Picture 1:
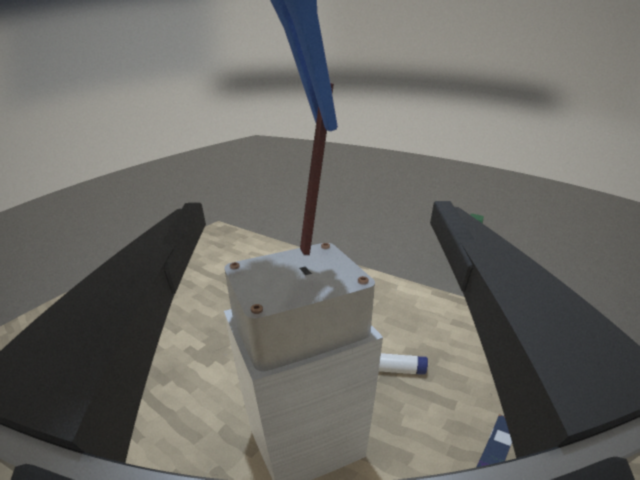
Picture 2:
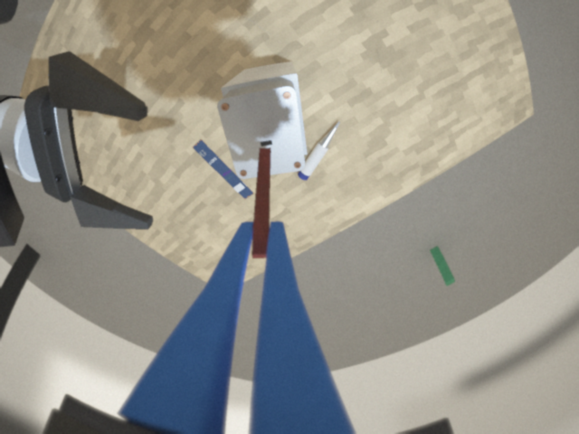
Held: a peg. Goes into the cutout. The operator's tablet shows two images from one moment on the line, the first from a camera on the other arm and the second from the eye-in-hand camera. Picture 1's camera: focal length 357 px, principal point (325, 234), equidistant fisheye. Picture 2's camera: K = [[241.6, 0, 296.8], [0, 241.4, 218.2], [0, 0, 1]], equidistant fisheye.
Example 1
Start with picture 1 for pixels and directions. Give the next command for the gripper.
Swing the peg's rear end 8.3° to the left and 3.3° toward the viewer, pivoting on its tip. Roll it 8.2° anticlockwise, as seen from its rear end. Then slide it straight in.

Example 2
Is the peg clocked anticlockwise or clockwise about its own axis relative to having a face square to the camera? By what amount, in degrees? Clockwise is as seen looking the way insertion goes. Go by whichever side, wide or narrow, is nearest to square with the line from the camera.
Unclear from this view: somewhere between 9.0° clockwise and 22.0° anticlockwise. A closer look or another angle would help.
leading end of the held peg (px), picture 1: (304, 252)
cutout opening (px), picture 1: (305, 270)
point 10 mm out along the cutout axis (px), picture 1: (304, 252)
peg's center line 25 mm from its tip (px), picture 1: (311, 202)
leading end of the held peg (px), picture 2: (265, 149)
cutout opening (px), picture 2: (266, 143)
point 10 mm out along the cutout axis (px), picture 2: (265, 149)
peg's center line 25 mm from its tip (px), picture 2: (263, 173)
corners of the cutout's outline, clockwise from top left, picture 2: (260, 141), (271, 139), (272, 144), (261, 146)
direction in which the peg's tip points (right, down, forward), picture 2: [-0.06, -0.77, 0.63]
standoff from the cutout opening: 10.2 mm
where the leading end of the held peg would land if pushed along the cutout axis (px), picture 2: (266, 143)
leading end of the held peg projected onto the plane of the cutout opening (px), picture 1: (305, 270)
